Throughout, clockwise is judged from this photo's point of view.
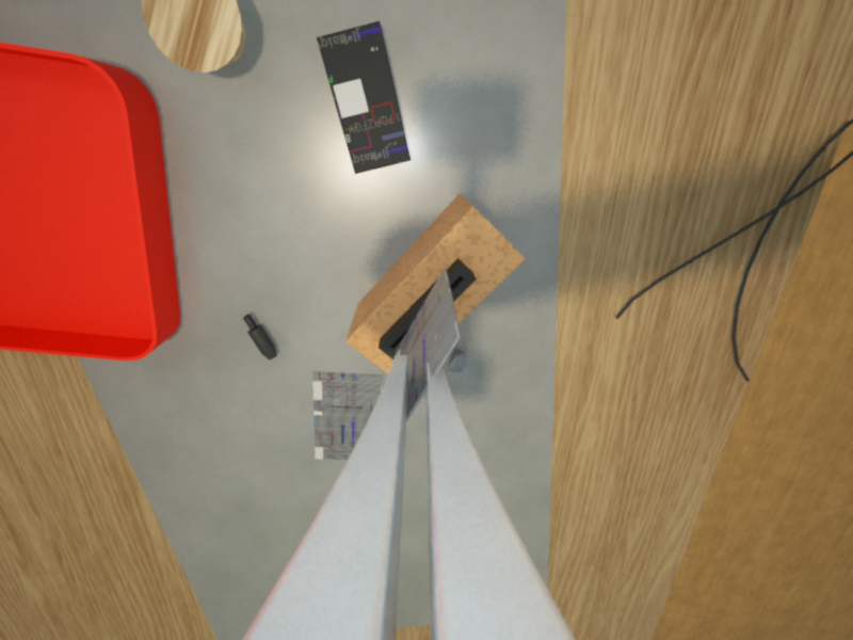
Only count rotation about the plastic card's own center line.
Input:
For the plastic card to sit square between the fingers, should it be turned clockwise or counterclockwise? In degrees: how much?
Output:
counterclockwise, 28.7°
